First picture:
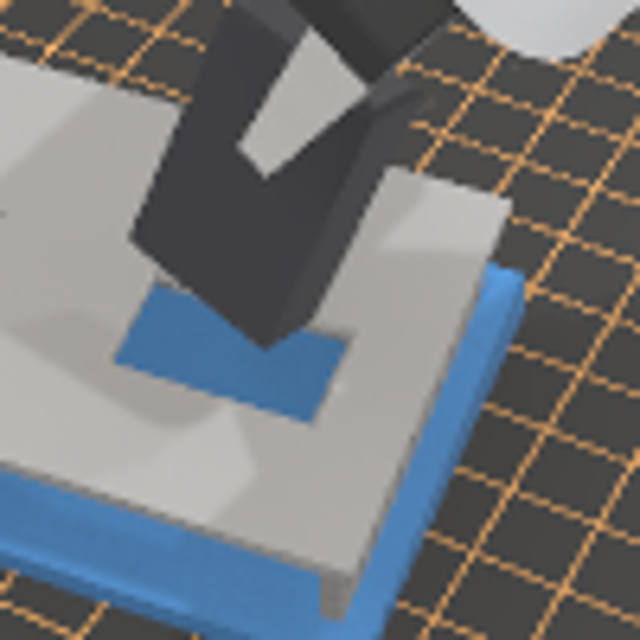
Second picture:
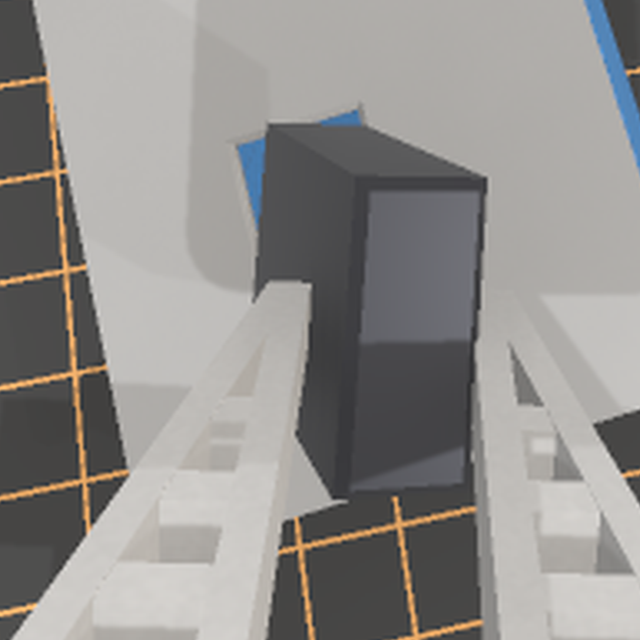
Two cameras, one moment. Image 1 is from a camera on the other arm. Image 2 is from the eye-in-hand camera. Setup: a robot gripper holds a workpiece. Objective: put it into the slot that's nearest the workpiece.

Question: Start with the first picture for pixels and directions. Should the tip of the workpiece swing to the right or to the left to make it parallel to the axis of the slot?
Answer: right
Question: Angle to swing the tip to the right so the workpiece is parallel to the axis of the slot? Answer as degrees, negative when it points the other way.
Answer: 20
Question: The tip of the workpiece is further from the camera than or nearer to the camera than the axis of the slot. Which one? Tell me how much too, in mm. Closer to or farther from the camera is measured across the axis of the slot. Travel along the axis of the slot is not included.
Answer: further, 1 mm
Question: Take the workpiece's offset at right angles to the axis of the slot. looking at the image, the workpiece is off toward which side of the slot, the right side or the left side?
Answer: the left side
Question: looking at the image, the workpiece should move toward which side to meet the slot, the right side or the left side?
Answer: the right side
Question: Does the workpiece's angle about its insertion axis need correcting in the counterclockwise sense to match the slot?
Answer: Yes.
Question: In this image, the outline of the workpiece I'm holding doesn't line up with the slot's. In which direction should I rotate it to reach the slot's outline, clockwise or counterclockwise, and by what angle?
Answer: Counterclockwise, 19°.
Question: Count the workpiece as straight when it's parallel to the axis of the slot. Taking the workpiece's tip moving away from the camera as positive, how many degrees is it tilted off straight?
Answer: -11°
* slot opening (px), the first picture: [229, 345]
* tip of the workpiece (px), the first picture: [217, 285]
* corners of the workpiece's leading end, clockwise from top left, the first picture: [135, 247], [176, 225], [300, 324], [260, 349]
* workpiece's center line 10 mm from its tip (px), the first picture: [244, 226]
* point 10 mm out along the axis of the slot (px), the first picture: [229, 296]
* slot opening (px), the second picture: [325, 245]
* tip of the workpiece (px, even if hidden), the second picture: [306, 235]
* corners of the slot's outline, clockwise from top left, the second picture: [233, 145], [356, 108], [421, 349], [292, 389]
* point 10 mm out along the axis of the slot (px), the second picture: [312, 249]
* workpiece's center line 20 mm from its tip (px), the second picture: [354, 279]
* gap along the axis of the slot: 11 mm
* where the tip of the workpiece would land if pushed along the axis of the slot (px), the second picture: [321, 231]
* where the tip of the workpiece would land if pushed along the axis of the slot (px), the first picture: [218, 342]
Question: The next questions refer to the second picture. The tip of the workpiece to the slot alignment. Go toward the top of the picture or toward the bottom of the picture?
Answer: down
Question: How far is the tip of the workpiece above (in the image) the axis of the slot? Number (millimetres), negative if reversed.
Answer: 2
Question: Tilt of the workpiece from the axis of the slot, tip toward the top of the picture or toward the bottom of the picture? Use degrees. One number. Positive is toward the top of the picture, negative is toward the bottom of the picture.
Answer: 9
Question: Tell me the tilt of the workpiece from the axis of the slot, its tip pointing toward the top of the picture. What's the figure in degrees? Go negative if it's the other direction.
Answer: 9
